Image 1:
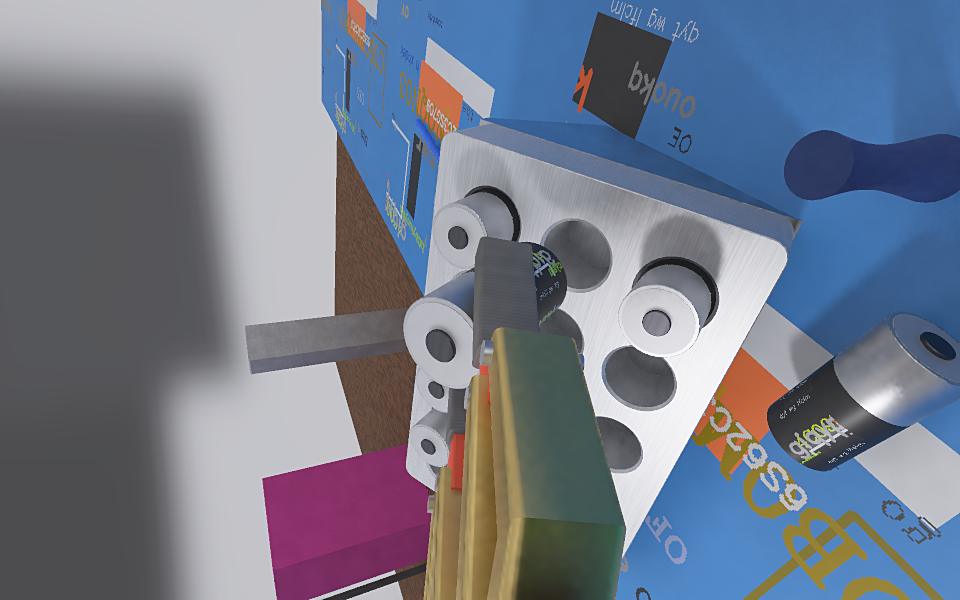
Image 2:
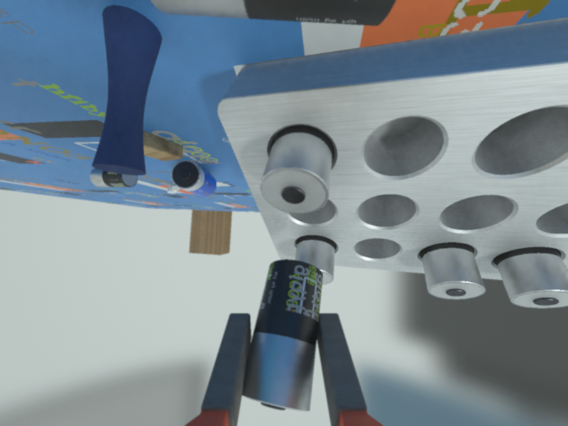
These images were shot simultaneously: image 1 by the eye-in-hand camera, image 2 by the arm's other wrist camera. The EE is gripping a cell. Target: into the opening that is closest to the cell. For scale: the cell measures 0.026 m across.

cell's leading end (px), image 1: [531, 279]
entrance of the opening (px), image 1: [574, 256]
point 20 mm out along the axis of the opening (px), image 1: [552, 274]
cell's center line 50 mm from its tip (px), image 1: [442, 344]
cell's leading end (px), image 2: [296, 271]
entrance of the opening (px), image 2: [310, 211]
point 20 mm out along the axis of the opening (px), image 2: [306, 242]
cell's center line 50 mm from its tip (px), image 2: [273, 402]
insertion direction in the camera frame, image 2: [0.18, -0.79, 0.58]
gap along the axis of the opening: 35 mm
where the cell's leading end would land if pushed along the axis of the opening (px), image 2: [305, 213]
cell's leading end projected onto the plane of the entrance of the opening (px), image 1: [572, 247]
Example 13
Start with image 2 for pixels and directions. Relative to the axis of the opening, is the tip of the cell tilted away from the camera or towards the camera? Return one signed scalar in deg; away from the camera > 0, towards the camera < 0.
0
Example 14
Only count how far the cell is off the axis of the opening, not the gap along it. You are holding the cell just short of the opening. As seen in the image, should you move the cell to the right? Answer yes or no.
Yes
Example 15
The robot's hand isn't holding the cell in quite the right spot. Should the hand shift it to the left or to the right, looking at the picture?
It should shift it to the right.
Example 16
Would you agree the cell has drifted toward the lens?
No
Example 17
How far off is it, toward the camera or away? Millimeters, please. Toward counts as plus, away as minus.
-2 mm
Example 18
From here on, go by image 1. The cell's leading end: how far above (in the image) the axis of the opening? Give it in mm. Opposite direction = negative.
3
